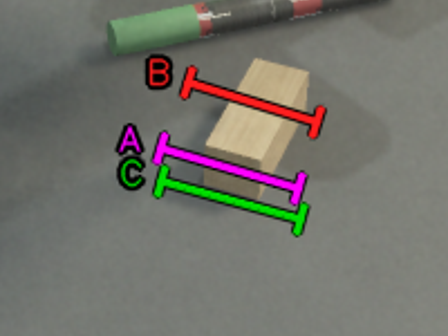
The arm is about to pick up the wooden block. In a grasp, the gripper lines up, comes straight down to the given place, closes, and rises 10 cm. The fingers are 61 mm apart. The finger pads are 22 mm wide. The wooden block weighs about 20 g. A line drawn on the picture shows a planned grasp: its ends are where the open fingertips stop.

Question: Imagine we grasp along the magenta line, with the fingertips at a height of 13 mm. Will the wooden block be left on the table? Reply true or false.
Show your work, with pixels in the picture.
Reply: Open fingertips: [160, 148] and [298, 188]
Way in: clear.
The fingers overlap it by 10 mm from their tips.
Width at the pads: 24 mm
Once gripped, the pads press on it head-on.
Weight: about 20 g
Center of mass: [257, 127], 27 mm horizontally from the middle of where it's gripped
The pads can hold that.
Answer: false
